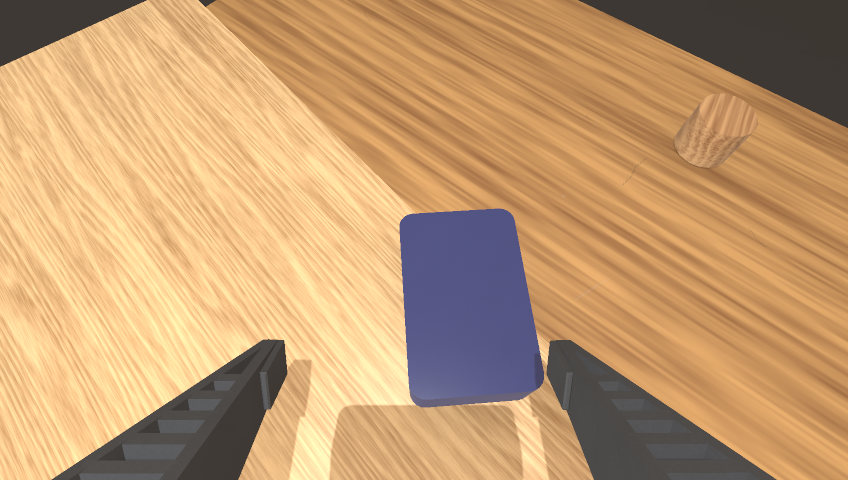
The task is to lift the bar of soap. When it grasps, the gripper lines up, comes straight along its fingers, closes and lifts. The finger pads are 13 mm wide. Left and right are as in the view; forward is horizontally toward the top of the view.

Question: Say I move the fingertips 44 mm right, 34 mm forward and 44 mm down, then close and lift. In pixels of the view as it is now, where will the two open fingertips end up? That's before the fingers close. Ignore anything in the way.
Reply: (417, 303) and (609, 304)

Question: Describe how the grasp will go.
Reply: A finger hits the bar of soap on the way in.

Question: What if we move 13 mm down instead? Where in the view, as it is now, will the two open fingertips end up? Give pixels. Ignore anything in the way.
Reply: (295, 364) and (538, 365)

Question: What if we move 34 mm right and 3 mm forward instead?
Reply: (388, 347) and (645, 348)
